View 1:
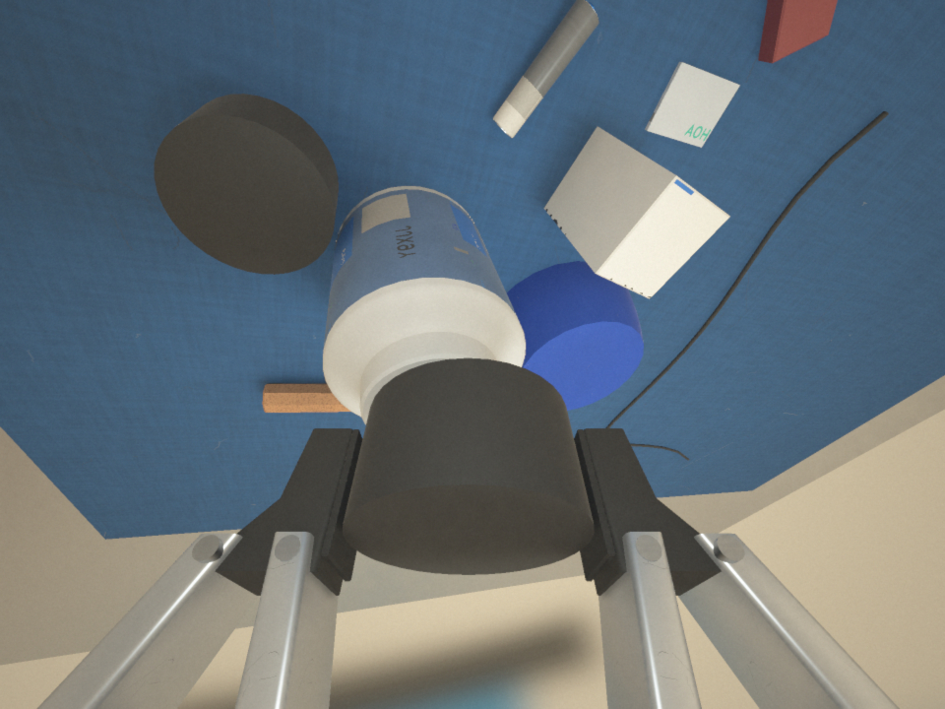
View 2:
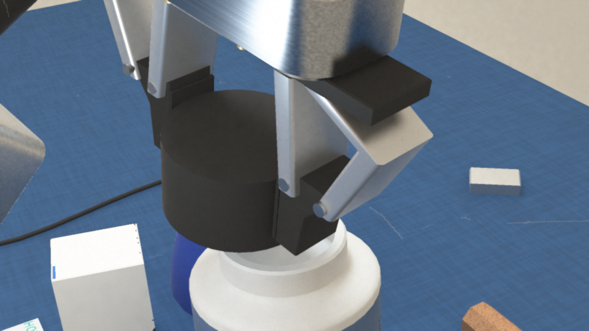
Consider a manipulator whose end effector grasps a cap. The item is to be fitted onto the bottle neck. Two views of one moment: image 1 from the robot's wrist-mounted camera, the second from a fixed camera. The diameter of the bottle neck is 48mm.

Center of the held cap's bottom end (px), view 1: (468, 425)
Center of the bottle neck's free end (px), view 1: (436, 408)
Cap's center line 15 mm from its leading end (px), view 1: (468, 476)
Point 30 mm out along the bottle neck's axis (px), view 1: (450, 495)
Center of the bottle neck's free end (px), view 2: (281, 233)
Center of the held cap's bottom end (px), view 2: (237, 201)
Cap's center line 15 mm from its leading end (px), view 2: (239, 167)
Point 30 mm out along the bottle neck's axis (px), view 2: (276, 163)
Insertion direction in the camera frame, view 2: [0.05, 0.87, 0.49]
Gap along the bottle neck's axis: 17.2 mm
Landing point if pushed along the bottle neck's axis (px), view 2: (242, 241)
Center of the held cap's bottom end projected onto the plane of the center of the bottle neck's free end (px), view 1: (457, 379)
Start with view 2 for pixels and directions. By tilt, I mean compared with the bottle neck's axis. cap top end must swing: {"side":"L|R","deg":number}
{"side":"L","deg":7}
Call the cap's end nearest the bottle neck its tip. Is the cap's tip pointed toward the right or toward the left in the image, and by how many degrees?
Toward the left, 7°
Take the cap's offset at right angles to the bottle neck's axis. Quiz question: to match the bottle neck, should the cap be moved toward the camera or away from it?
Away from it
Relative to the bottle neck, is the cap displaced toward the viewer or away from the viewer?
Toward the viewer
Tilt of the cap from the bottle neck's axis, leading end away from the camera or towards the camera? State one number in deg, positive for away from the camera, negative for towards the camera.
+9
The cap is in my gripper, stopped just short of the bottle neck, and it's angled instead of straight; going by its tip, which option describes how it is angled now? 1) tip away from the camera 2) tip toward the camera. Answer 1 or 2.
1
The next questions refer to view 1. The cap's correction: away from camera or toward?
Away from the camera.
